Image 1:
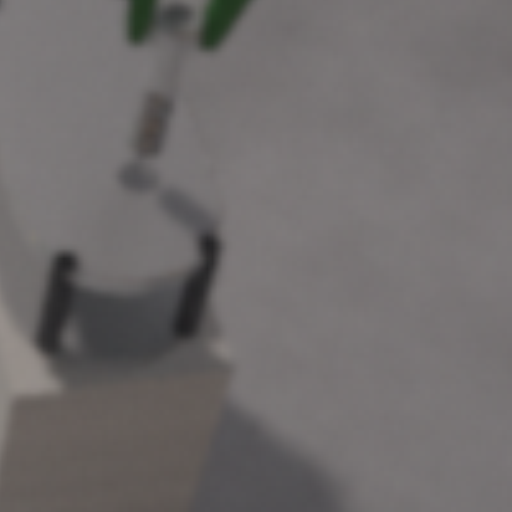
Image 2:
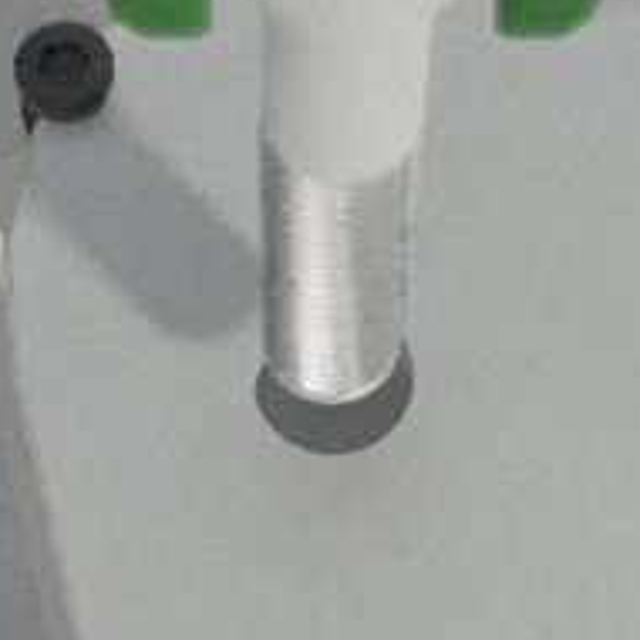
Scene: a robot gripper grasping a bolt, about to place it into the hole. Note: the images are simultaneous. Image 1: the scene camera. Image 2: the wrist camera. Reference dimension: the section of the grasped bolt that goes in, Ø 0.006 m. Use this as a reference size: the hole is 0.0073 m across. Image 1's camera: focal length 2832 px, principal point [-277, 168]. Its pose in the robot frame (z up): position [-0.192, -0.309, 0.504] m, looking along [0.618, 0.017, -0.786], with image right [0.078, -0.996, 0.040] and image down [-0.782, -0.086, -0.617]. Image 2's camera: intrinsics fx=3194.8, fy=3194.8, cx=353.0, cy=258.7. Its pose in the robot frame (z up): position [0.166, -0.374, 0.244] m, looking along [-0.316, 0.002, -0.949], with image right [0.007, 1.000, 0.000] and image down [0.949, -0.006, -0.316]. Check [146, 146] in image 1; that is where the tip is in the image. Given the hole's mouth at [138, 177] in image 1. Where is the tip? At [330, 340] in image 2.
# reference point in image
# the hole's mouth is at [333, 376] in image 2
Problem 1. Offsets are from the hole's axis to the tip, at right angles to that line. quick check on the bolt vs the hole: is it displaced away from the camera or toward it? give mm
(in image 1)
away from the camera, 0.7 mm
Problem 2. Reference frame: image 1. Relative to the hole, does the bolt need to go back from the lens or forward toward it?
Forward toward the lens, 0.7 mm.
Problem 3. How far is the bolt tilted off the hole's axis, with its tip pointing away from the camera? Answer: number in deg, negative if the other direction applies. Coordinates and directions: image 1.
+6
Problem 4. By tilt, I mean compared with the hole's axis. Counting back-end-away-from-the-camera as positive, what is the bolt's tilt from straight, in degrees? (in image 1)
-6 degrees
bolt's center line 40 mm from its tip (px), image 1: [178, 16]
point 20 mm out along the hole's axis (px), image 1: [156, 106]
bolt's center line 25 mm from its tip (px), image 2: [344, 59]
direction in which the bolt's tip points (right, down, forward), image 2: [-0.03, 0.42, 0.91]
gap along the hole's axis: 7.9 mm
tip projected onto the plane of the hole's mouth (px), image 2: [331, 392]
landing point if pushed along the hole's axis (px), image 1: [139, 174]
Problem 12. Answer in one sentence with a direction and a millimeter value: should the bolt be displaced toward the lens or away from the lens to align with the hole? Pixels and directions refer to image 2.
It should be displaced 0.7 mm away from the lens.
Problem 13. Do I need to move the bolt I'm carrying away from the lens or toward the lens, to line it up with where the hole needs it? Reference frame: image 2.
I need to move it away from the lens.
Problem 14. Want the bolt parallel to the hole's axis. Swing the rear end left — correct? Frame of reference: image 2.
yes
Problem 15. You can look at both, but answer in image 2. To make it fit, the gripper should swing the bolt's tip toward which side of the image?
Right
